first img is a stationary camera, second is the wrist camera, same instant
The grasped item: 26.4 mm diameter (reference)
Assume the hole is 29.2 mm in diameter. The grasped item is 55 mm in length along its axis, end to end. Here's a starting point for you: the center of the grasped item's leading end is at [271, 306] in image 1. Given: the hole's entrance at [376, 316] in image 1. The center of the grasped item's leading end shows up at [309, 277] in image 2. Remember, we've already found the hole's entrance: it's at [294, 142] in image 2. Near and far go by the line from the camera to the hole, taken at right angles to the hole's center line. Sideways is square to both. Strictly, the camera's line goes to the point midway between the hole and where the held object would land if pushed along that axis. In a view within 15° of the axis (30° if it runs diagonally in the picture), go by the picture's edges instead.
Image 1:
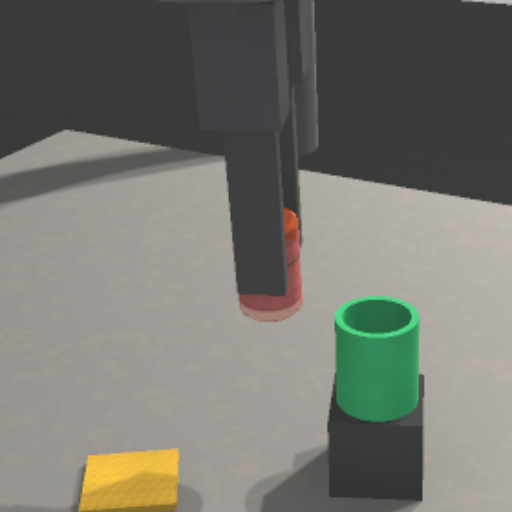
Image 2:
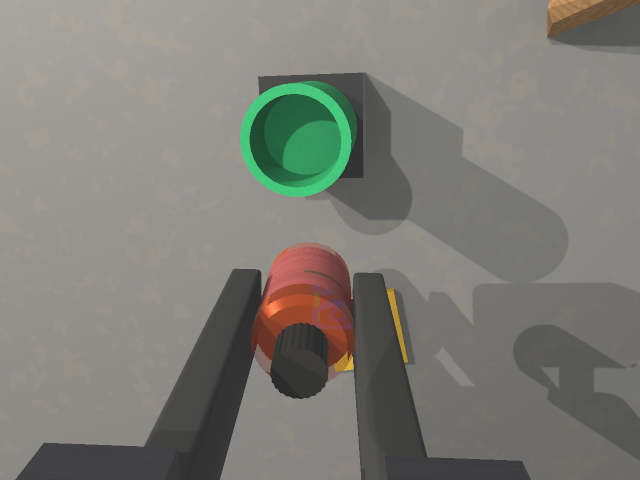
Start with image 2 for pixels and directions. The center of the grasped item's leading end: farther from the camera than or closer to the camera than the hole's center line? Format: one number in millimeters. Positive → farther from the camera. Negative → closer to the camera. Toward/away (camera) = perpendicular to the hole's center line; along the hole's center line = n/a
36.1
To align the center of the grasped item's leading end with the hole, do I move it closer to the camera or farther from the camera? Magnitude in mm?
Closer, 36.1 mm
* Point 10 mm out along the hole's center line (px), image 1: [376, 294]
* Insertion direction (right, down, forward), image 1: [0.03, 0.92, 0.39]
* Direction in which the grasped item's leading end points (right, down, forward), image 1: [0.05, 0.88, 0.47]
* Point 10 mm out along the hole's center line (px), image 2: [289, 146]
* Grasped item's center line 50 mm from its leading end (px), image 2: [300, 362]
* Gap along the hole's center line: 5.1 mm
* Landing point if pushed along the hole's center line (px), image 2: [311, 272]
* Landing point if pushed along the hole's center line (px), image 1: [271, 317]
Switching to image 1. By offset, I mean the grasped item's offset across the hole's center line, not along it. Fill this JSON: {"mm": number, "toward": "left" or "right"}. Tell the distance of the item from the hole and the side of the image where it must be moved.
{"mm": 44.1, "toward": "right"}
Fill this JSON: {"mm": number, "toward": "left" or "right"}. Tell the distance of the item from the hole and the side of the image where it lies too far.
{"mm": 44.1, "toward": "left"}
